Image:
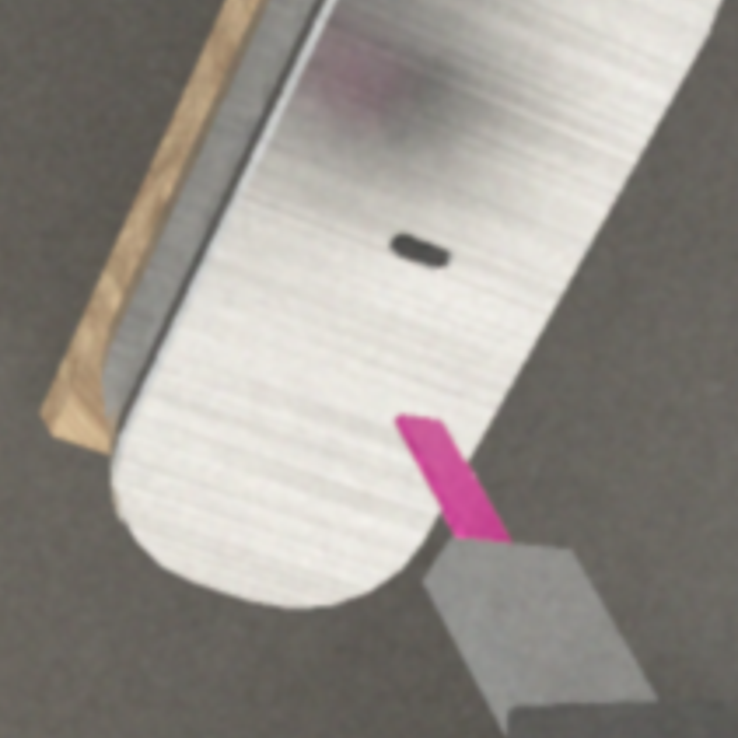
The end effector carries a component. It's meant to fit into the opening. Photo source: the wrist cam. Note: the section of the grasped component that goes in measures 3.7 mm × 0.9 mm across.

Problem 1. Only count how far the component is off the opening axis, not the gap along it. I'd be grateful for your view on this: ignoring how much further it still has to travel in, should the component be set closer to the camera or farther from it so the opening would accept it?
farther
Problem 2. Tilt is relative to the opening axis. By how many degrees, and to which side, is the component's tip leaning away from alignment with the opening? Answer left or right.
11.2 degrees, left
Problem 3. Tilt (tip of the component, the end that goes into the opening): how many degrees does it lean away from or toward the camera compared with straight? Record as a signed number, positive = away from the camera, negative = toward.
-16.9°
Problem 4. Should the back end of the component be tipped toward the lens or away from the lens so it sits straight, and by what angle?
Toward the lens, 16.9°
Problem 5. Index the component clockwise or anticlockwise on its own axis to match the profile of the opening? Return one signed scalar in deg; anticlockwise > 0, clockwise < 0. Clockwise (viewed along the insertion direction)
-0.1
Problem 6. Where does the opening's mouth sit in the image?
(421, 252)
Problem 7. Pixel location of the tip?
(418, 421)
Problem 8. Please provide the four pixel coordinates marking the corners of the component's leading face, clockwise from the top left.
(397, 412), (445, 419), (438, 430), (389, 423)
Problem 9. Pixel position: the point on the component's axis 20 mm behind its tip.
(554, 666)
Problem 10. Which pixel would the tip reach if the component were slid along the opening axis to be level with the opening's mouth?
(373, 246)
